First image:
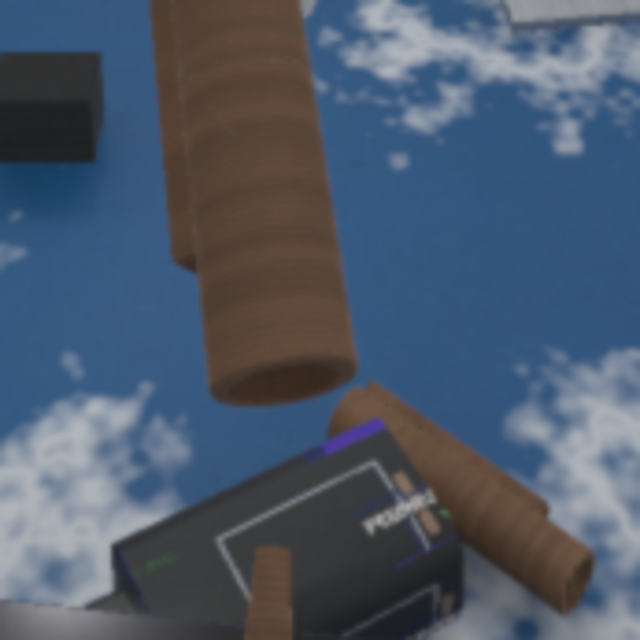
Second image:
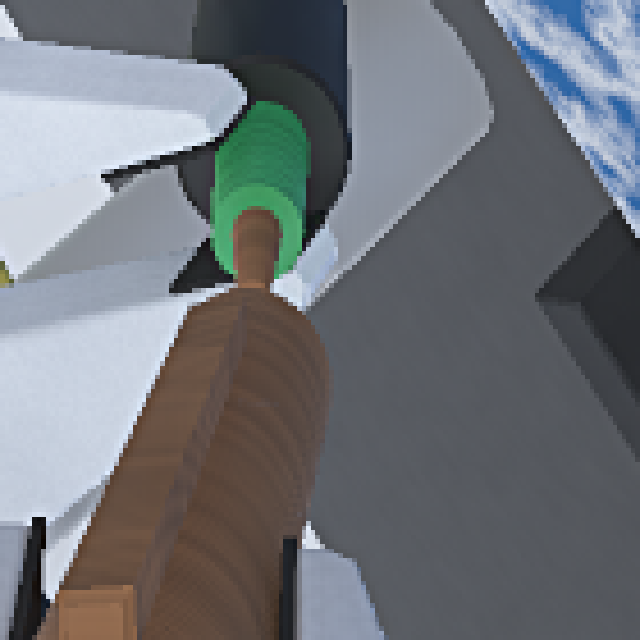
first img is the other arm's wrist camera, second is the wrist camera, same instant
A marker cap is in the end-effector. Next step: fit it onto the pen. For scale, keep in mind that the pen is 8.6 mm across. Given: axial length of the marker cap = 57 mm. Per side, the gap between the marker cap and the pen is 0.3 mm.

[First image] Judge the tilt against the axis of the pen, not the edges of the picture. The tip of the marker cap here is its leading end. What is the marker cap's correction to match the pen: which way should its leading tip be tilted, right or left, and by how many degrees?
Left, 11 degrees
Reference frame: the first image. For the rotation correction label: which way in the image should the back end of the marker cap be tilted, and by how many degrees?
Right, 11°
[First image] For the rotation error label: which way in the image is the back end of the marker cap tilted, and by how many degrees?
Left, 11°
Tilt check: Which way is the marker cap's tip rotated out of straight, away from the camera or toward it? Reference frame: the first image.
The tip is rotated 2° toward the camera.
